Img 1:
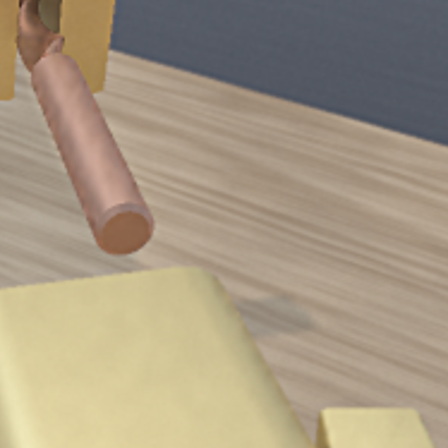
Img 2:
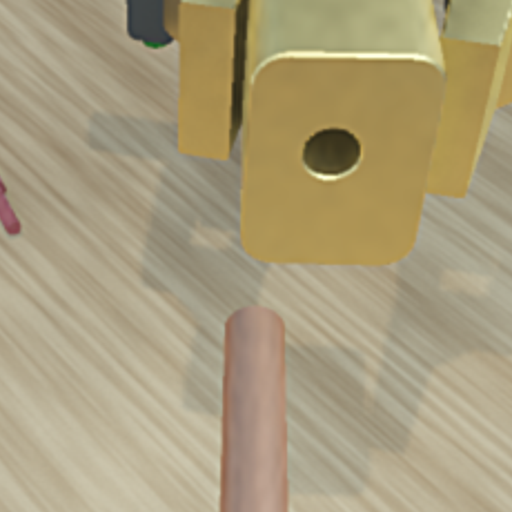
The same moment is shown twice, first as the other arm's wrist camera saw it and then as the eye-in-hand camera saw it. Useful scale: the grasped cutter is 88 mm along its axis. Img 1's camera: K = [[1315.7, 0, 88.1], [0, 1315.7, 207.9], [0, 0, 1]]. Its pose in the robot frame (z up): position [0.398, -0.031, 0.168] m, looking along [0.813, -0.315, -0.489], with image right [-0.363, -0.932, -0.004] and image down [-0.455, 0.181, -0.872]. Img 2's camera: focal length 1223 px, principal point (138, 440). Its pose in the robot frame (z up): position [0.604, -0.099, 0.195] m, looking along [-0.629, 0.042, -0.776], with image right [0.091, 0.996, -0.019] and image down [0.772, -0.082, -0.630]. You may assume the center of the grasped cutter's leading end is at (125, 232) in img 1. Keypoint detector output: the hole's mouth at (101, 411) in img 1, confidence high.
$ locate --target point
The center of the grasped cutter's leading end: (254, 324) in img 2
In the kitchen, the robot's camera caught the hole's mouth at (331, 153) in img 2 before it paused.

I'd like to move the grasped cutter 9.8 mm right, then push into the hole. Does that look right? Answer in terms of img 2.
Yes. It's already straight, so go ahead.
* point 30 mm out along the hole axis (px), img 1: (36, 234)
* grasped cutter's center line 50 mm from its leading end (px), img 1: (40, 42)
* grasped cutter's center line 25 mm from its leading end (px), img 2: (253, 498)
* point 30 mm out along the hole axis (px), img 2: (343, 320)
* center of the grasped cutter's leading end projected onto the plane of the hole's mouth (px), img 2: (254, 159)
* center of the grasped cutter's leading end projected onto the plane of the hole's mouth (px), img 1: (209, 405)
